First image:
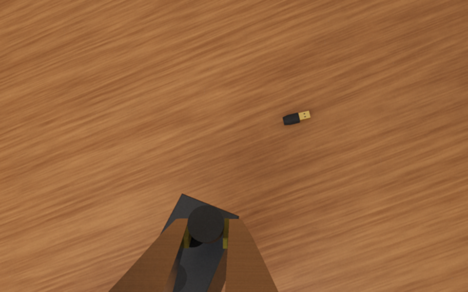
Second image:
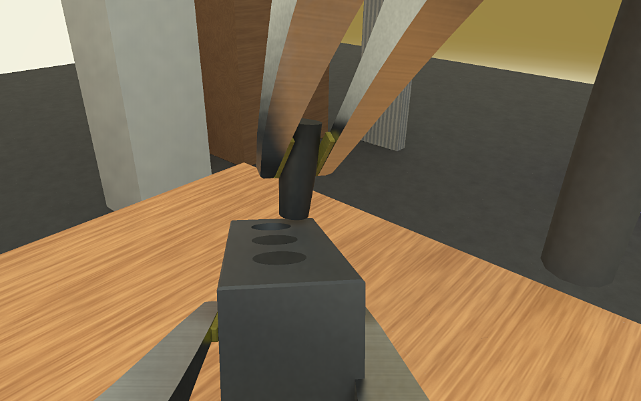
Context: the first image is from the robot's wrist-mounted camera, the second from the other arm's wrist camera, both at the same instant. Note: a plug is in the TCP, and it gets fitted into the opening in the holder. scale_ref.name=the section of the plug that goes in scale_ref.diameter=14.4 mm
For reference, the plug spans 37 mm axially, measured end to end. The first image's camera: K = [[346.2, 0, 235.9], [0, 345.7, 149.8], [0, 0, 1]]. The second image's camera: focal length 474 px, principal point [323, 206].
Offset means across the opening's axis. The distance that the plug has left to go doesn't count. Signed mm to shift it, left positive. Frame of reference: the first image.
9.3 mm

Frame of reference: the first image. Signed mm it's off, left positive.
-9.3 mm

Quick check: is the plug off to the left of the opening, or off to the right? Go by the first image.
It's off to the right.

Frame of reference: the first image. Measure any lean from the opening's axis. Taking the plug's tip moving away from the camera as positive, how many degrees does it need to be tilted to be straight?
-11.1°

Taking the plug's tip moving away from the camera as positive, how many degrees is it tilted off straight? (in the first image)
11.1°

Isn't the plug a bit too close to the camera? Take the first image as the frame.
Yes

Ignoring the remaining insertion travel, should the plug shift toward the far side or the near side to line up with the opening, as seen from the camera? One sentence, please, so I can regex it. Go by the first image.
It should shift toward the far side.

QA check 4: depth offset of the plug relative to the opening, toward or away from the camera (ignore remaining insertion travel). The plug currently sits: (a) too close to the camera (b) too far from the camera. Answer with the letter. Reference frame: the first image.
a

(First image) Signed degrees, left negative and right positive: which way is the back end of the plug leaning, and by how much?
-3.7°

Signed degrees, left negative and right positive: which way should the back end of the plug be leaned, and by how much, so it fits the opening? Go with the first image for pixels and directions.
+3.7°
